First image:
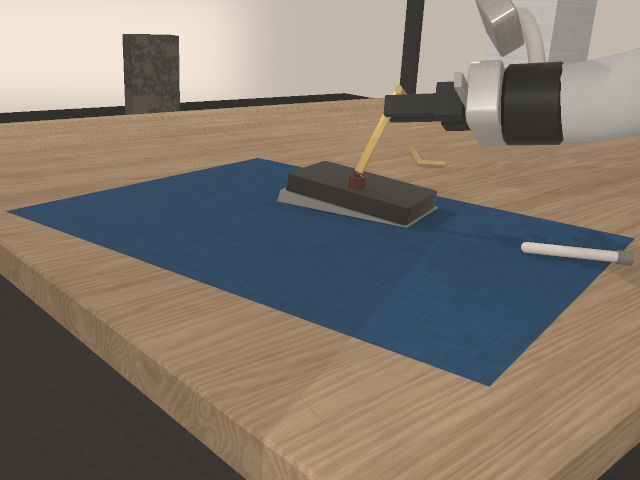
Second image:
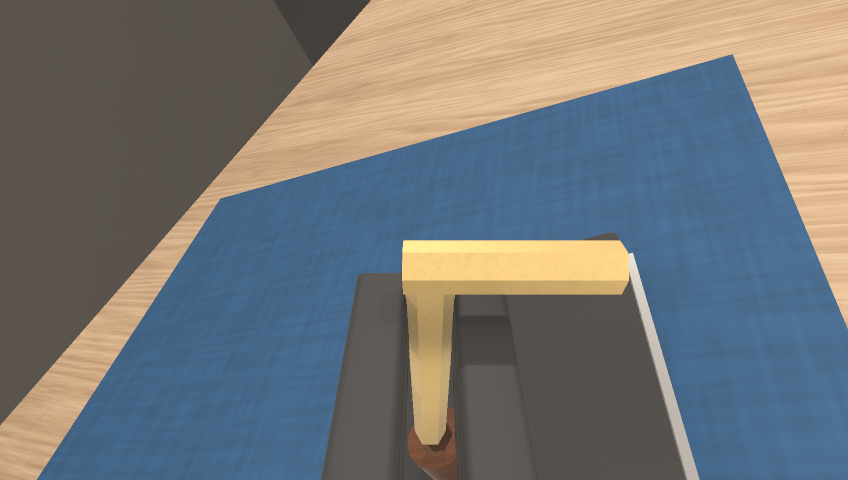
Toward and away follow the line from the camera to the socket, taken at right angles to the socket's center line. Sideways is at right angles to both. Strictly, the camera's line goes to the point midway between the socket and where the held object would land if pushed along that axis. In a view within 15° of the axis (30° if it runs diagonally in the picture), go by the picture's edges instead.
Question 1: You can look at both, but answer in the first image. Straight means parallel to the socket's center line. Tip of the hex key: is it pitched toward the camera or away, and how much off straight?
Toward, 19°
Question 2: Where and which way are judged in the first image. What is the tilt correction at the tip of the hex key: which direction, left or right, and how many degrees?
Right, 18°
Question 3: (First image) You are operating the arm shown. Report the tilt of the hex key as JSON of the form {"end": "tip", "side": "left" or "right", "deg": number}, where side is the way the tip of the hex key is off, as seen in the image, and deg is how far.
{"end": "tip", "side": "left", "deg": 18}
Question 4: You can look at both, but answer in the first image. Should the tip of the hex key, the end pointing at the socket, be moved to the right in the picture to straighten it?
Yes
